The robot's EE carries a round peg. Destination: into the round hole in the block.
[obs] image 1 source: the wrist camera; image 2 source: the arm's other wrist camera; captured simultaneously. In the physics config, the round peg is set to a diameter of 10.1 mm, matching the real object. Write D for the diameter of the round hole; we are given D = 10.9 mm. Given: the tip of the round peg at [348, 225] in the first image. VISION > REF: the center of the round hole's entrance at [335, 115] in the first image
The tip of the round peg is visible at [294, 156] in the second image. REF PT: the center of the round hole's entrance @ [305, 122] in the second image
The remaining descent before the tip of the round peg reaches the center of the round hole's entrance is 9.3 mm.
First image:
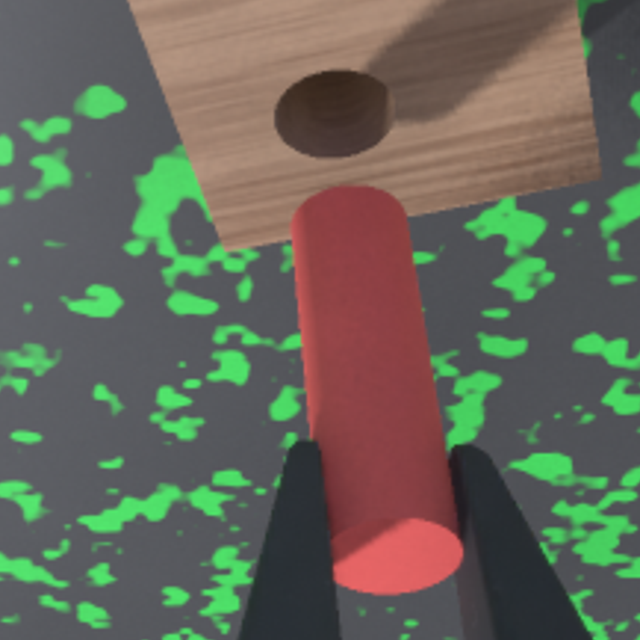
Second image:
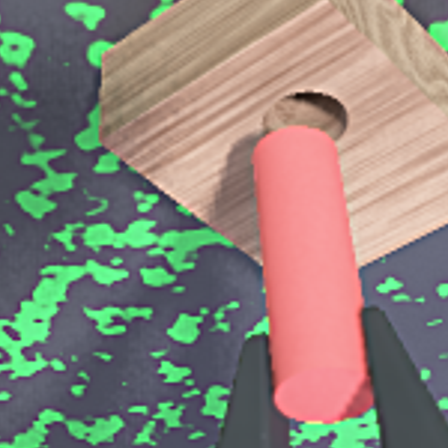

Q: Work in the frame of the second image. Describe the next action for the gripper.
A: Move the round peg 2 mm right and 4 mm farther from the camera. Then push it straight in.
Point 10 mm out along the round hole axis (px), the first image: [345, 196]
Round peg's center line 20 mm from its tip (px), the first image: [373, 415]
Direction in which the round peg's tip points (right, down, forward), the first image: [0.01, -0.67, 0.74]
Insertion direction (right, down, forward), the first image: [0.01, -0.67, 0.74]
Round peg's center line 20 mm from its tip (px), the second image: [312, 293]
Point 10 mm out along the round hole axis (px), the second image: [313, 181]
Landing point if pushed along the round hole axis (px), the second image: [287, 102]
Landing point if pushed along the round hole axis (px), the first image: [339, 149]

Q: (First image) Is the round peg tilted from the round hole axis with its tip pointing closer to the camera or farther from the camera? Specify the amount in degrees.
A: 0°
